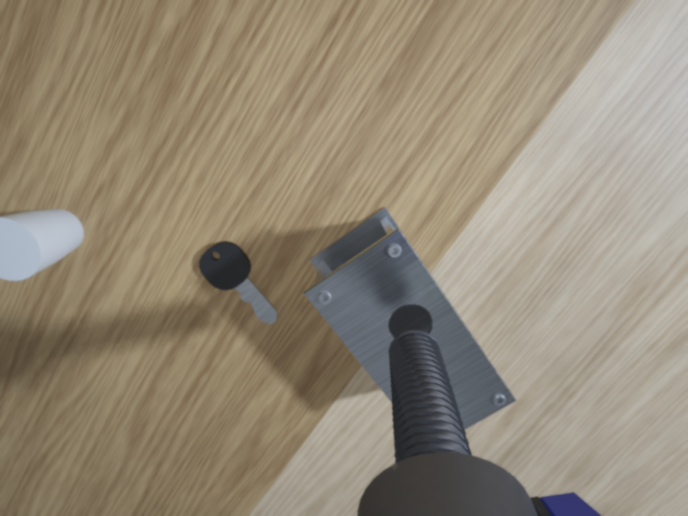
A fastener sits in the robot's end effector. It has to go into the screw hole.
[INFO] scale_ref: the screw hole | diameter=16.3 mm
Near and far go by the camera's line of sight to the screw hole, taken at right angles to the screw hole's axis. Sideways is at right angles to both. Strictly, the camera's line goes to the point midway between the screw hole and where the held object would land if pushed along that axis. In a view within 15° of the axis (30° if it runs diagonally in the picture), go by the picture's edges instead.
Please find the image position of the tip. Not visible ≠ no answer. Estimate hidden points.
(414, 351)
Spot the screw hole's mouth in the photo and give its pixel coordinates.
(410, 324)
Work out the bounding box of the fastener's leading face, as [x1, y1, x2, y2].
[390, 330, 438, 372]
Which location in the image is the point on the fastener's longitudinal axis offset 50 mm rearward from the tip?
(439, 496)
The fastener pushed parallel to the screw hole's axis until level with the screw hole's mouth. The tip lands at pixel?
(401, 317)
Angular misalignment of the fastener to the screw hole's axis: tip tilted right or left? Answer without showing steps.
Right
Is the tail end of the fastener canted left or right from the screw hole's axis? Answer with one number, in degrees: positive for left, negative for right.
5.4
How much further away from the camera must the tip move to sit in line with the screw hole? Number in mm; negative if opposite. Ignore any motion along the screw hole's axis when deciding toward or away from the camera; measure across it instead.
4.0
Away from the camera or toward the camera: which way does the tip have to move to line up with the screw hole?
Away
